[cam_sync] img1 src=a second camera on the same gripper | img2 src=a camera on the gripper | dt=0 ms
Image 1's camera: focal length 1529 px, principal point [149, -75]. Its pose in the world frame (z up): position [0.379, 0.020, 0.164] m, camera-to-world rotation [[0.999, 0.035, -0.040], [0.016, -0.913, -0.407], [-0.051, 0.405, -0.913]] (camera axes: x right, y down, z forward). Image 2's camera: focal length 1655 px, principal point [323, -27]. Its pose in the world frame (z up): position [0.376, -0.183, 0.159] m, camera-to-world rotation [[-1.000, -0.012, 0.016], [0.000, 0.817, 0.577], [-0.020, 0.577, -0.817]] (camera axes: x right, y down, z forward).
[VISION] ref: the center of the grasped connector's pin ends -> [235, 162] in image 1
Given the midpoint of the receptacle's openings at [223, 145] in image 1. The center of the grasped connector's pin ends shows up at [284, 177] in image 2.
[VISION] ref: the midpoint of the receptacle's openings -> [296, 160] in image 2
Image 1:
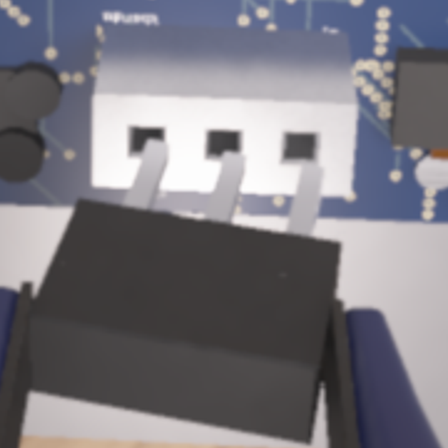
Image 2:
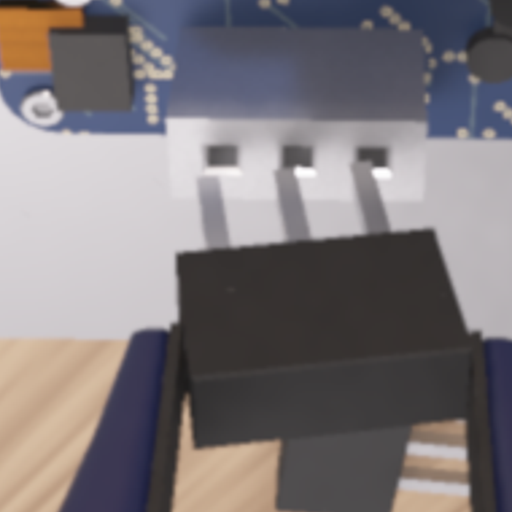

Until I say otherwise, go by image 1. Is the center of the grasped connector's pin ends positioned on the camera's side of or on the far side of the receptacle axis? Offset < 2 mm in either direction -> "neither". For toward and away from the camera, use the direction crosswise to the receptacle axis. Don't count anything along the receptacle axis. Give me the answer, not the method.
neither

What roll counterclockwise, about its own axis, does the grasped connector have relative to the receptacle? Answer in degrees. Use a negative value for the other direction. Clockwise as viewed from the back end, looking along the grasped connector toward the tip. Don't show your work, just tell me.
-1

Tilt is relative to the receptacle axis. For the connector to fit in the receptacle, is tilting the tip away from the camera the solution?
Yes

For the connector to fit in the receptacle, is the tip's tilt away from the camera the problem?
No

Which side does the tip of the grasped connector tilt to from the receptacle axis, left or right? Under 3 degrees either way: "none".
Right

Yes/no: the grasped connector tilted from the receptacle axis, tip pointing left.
No
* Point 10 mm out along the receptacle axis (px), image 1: [222, 200]
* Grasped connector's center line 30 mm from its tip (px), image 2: [330, 386]
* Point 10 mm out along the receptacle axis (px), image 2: [293, 226]
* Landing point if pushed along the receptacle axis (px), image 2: [285, 159]
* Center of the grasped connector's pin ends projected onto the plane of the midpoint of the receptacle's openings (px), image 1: [235, 147]
